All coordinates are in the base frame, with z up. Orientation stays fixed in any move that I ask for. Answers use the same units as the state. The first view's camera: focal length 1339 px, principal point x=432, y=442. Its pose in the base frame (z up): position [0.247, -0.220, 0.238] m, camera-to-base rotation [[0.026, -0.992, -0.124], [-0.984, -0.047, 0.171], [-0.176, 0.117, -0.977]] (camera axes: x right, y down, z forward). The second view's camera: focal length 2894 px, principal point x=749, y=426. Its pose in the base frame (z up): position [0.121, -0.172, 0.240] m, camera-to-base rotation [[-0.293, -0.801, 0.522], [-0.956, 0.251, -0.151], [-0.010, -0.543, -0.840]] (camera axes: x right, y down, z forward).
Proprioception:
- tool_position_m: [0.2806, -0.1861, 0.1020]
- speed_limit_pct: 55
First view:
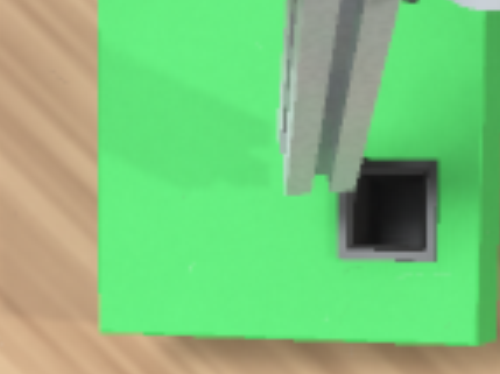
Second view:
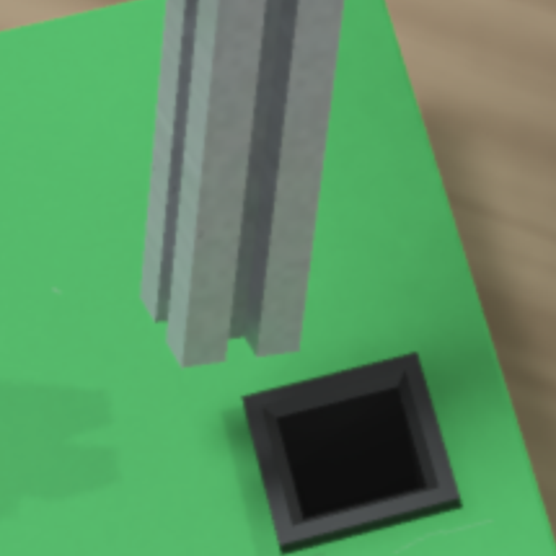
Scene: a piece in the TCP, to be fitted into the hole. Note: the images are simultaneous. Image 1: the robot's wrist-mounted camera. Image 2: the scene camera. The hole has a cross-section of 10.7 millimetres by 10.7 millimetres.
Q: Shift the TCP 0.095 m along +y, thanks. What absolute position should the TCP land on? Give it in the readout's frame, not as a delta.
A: [0.2806, -0.0911, 0.1020]

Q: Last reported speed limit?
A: 55%
